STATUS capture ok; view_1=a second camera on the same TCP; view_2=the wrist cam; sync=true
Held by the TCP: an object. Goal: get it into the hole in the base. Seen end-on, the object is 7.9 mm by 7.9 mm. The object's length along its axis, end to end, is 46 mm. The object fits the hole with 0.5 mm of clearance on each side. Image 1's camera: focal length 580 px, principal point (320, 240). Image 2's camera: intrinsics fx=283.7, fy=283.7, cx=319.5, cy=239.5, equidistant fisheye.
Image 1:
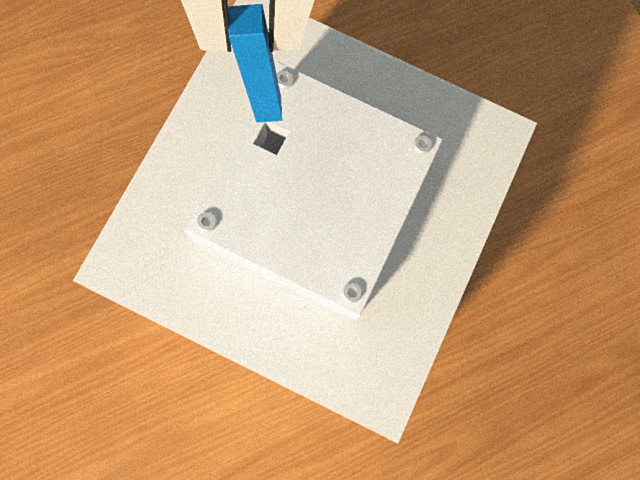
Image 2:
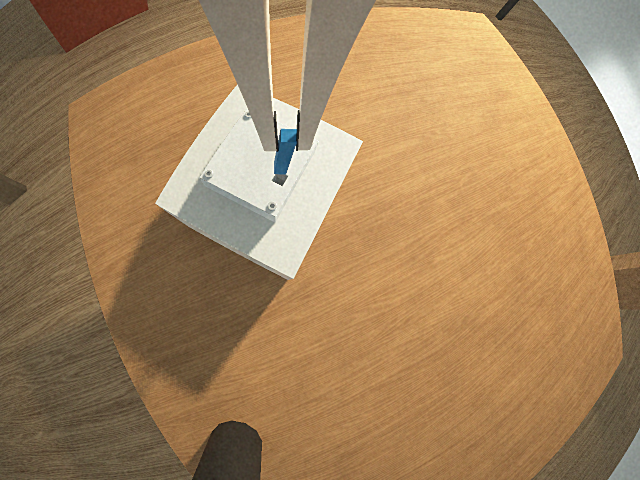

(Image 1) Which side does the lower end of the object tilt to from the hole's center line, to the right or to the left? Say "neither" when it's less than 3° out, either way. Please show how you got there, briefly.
Lower end at (268, 110)
30 mm back along its center line: (255, 57)
If it were straight, that would be at (263, 60)
The difference has a component of 7.7 px to the left
At about 3.99 px/mm, that's 7.7 / 3.99 = 1.9 mm
Its back end leans asin(1.9 / 30) = 4° that way, so its lower end points to the right
Answer: Right
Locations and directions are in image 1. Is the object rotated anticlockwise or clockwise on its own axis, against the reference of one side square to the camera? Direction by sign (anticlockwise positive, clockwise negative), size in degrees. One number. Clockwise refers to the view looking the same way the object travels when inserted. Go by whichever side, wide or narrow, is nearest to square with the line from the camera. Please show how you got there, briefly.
Across its lower end, its midline runs from (256, 111) to (281, 109)
Square to the camera, that would run from (256, 113) to (281, 107)
So it's rolled about 11° clockwise
Answer: -11
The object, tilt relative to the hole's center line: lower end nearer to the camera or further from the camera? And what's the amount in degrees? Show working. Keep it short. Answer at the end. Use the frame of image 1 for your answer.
Lower end at (268, 110)
30 mm back along its center line: (255, 57)
If it were straight, that would be at (263, 60)
The difference has a component of 4.1 px further from the camera
At about 3.66 px/mm, that's 4.1 / 3.66 = 1.1 mm
Its back end leans asin(1.1 / 30) = 2° that way, so its lower end points nearer to the camera
Answer: Nearer, 2°
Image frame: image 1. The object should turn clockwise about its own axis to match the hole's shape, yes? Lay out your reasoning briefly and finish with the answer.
Across its lower end, its midline runs from (256, 111) to (281, 109)
Matched to the hole, that would run from (257, 105) to (280, 115)
So it's rolled about 29° anticlockwise
Answer: Yes
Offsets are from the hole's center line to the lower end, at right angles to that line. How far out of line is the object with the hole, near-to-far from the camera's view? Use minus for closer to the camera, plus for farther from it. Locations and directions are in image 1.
+1.0 mm
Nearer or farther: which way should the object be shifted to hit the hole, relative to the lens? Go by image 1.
Nearer
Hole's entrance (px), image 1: (271, 138)
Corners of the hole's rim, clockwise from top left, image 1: (265, 121), (288, 132), (276, 154), (253, 143)
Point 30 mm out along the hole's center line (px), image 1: (266, 99)
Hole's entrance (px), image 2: (279, 178)
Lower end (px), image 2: (280, 168)
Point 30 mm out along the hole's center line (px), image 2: (280, 160)
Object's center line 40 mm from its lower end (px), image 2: (287, 140)
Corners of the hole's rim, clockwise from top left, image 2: (277, 170), (288, 176), (282, 186), (271, 180)
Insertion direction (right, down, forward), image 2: [-0.15, 0.15, 0.98]
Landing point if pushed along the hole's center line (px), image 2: (279, 179)
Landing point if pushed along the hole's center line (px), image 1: (271, 135)
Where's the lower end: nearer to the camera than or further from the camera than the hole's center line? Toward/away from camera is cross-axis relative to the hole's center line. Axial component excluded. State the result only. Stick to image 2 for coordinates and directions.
Nearer
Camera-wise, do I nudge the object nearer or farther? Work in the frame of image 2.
farther
